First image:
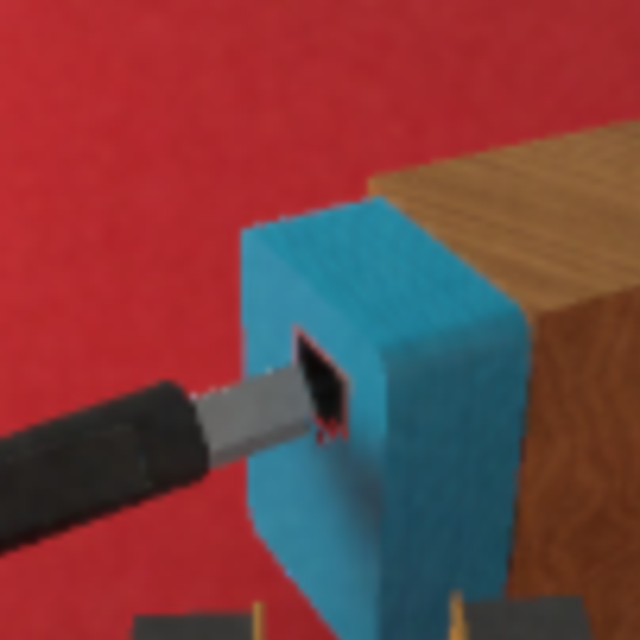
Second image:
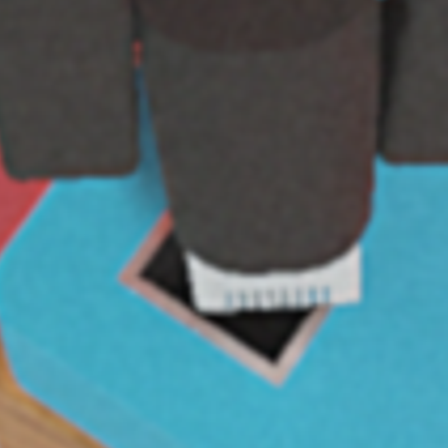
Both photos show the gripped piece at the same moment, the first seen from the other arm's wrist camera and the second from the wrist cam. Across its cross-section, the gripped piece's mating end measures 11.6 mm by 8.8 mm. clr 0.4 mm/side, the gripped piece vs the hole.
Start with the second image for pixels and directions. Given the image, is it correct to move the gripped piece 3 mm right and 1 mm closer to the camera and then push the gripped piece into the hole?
No. That move goes the wrong way. Swing the gripped piece's back end 3° right and 2° closer to the camera, pivoting on its tip. Twist it 37° clockwise, as seen from its back end. Shift the gripped piece 3 mm left and 1 mm closer to the camera. Then push it straight in.
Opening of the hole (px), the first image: [321, 381]
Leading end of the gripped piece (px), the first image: [289, 392]
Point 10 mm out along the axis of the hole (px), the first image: [248, 402]
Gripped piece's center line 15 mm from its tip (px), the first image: [183, 430]
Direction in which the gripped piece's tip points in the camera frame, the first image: [0.86, -0.32, 0.40]
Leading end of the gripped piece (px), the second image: [276, 263]
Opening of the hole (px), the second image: [233, 281]
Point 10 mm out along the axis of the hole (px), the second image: [234, 240]
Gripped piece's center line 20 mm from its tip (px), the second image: [268, 158]
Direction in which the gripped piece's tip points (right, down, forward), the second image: [0.05, 0.33, 0.94]
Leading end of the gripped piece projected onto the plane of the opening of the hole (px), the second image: [275, 276]
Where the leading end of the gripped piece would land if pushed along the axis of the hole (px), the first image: [313, 386]
